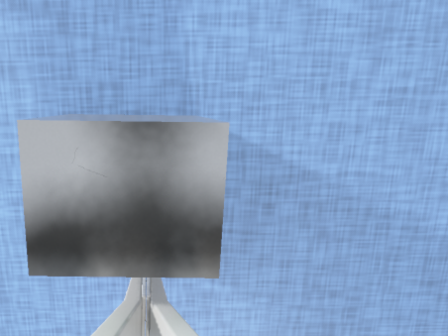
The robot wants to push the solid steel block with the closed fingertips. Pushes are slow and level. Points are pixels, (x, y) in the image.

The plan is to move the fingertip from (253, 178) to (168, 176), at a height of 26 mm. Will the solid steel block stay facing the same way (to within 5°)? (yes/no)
yes
